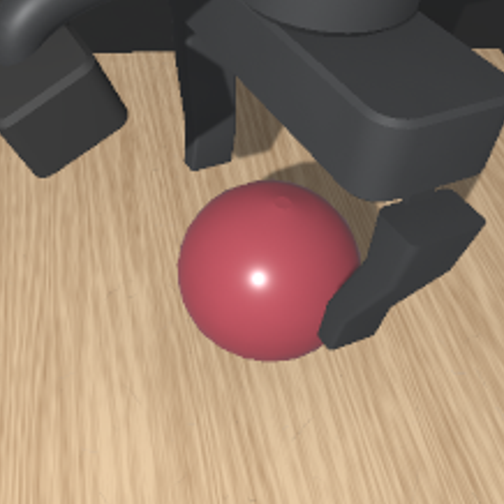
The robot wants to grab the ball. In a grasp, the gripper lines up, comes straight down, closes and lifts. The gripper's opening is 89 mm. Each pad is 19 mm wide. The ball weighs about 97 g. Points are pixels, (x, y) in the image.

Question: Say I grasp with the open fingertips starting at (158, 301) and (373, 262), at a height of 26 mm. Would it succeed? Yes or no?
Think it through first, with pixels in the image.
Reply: Way in: clear.
The fingers overlap it by 42 mm from their tips.
Width at the pads: 67 mm
Once gripped, the pads press on it head-on.
Weight: about 97 g
Center of mass: (267, 270), 1 mm horizontally from the middle of where it's gripped
The pads can hold that.
Answer: Yes
